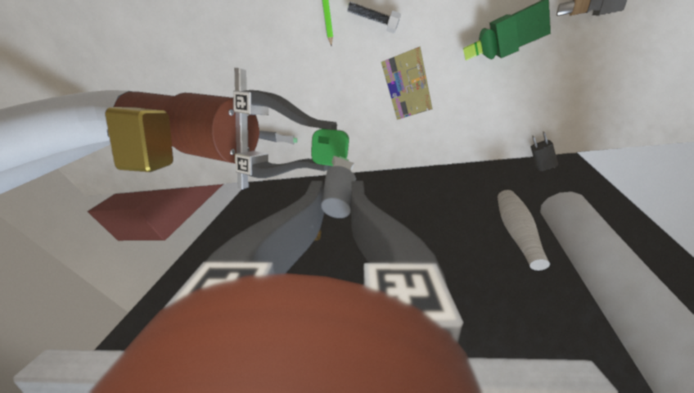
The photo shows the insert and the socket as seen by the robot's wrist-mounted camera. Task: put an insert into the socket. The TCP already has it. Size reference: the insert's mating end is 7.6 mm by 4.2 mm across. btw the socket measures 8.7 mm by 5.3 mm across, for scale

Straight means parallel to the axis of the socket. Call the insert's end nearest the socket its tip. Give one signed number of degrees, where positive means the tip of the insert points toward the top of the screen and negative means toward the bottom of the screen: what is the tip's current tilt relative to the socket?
6.0
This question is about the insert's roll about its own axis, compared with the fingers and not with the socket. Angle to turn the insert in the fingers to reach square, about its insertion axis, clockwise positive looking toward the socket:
-19.7°
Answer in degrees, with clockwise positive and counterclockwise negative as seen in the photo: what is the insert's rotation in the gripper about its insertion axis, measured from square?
+19.7°
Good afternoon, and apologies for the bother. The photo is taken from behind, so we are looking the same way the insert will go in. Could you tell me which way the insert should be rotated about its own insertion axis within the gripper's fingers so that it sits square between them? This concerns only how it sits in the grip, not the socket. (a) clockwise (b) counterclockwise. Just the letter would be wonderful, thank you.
b
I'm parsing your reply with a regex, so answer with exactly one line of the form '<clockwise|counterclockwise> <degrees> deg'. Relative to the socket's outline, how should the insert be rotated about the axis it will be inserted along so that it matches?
counterclockwise 13.1 deg
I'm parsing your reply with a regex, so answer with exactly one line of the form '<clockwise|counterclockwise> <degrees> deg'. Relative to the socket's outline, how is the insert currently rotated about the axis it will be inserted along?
clockwise 13.1 deg
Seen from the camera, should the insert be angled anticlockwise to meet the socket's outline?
Yes
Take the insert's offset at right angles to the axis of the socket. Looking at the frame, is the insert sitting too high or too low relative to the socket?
Too low
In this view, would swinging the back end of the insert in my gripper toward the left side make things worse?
No
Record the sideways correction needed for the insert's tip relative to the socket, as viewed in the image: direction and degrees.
Right, 5.4°
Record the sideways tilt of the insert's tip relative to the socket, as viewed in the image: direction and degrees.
Left, 5.4°
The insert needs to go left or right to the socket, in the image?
Left
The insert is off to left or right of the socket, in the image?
Right
